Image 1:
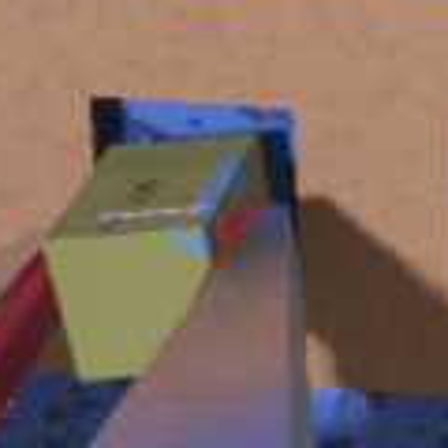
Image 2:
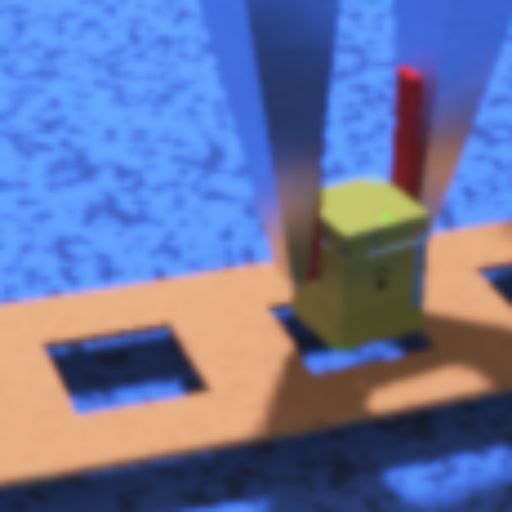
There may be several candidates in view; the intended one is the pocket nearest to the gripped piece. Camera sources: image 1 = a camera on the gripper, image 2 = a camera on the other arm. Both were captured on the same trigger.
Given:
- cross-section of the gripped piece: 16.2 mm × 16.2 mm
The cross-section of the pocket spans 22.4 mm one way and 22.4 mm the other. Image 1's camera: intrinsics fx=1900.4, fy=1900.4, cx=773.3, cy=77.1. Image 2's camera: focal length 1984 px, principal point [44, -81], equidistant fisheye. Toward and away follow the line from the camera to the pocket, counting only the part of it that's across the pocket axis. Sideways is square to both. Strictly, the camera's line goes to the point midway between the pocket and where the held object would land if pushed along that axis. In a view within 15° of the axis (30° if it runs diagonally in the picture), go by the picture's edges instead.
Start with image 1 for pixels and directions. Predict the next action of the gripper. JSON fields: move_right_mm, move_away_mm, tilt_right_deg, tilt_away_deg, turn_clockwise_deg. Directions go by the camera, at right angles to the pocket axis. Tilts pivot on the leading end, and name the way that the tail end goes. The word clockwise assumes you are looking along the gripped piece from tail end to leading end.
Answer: {"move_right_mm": -0.8, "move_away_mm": -0.3, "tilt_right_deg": 0, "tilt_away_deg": 0, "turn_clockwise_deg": 9}
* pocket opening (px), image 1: [197, 193]
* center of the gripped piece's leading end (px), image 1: [199, 204]
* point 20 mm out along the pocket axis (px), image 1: [144, 282]
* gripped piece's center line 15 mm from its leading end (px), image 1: [161, 270]
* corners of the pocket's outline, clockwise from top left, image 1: [88, 96], [295, 108], [300, 286], [102, 275]
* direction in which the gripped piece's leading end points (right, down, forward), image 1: [-0.01, -0.40, 0.92]
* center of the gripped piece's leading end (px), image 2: [355, 321]
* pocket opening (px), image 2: [350, 327]
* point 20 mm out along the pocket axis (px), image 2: [356, 223]
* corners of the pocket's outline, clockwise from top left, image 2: [265, 305], [385, 284], [438, 348], [313, 372]
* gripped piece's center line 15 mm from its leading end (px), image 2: [359, 243]
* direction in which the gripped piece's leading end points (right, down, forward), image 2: [0.02, 0.94, 0.34]
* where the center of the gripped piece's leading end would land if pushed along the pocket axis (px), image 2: [355, 328]
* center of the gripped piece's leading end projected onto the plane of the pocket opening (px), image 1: [202, 198]
